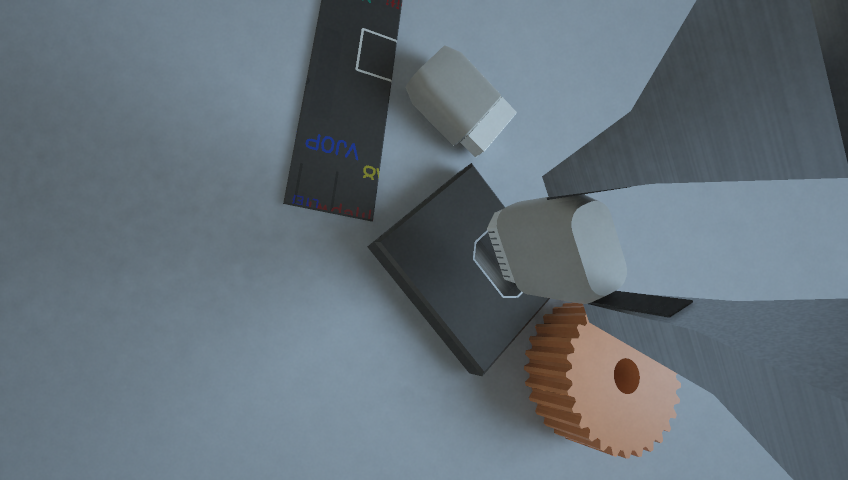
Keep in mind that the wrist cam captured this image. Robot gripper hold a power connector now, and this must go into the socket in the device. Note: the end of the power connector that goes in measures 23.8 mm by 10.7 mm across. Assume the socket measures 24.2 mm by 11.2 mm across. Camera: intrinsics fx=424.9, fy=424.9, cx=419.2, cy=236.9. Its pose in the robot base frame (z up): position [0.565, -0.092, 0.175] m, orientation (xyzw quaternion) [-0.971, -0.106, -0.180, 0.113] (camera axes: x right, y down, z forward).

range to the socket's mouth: 15.4 cm

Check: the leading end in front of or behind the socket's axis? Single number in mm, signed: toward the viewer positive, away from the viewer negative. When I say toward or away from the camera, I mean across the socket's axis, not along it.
7

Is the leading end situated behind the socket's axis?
no

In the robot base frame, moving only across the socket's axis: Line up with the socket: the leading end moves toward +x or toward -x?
+x

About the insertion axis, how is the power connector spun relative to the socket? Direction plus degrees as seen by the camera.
CW 16°

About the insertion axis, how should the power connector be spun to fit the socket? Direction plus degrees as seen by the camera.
CCW 16°

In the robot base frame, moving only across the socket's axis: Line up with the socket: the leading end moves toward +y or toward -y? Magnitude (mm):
-y, 2 mm

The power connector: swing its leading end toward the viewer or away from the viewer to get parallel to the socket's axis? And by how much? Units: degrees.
toward, 2 degrees

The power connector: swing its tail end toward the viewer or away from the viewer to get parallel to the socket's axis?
away

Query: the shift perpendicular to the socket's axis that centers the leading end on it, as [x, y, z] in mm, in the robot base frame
[8.5, -2.1, 0.0]

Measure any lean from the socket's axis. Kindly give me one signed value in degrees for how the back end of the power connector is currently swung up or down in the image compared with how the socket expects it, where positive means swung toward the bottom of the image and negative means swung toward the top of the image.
+9°

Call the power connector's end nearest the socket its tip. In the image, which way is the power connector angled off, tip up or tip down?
Tip up
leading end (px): [509, 247]
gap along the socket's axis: 19 mm

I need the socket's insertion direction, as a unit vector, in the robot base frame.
[0.00, 0.00, -1.00]
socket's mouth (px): [499, 267]
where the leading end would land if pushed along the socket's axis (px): [478, 256]
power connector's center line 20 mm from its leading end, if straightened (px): [551, 235]
